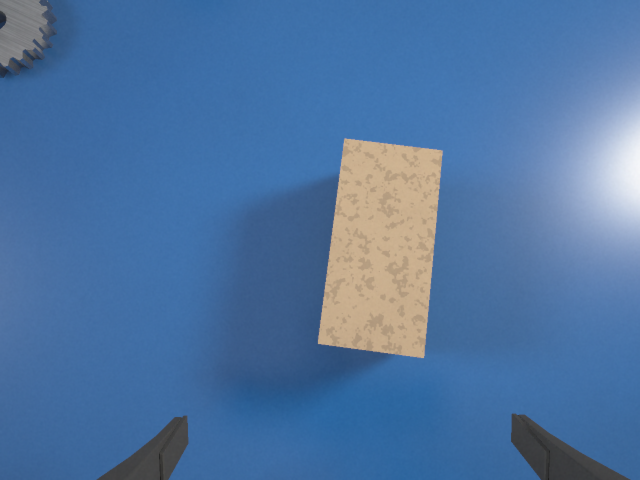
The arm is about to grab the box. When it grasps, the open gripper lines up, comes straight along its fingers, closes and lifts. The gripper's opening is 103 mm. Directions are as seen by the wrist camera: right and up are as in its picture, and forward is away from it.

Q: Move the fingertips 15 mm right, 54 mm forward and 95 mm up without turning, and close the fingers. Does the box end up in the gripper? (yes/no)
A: yes

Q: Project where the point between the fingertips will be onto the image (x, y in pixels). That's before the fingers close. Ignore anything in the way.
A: [375, 160]

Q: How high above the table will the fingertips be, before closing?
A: 20 mm

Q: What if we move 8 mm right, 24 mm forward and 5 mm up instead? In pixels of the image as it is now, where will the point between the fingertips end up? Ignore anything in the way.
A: [365, 387]
